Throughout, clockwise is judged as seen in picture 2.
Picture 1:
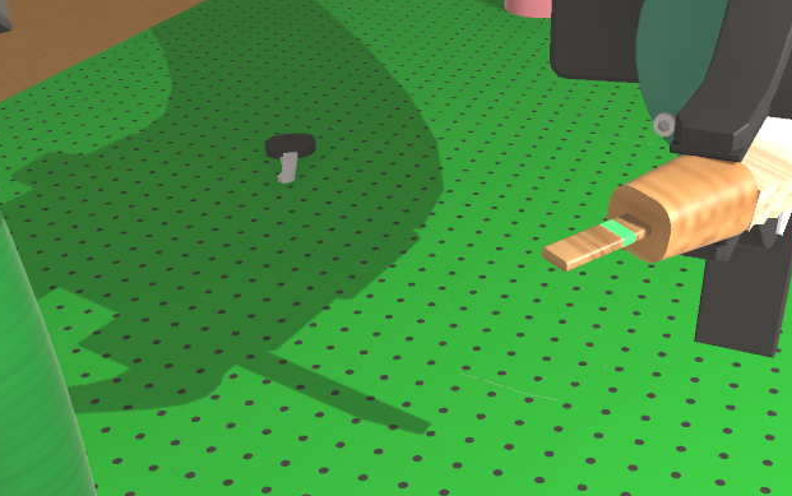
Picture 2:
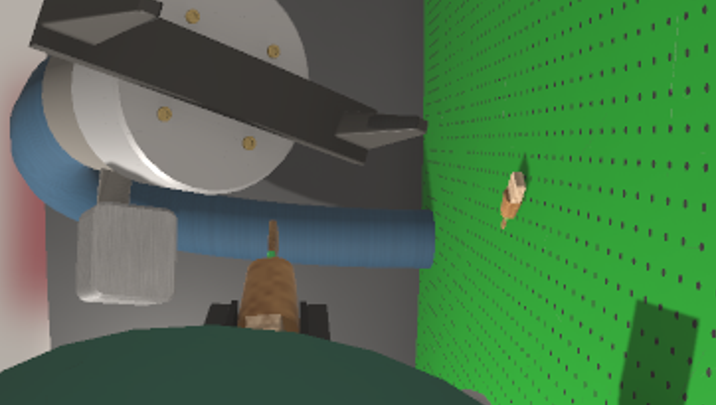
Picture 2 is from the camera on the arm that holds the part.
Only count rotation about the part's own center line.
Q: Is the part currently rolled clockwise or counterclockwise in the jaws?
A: counterclockwise
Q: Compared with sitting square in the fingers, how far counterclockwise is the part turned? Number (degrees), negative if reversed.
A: 7
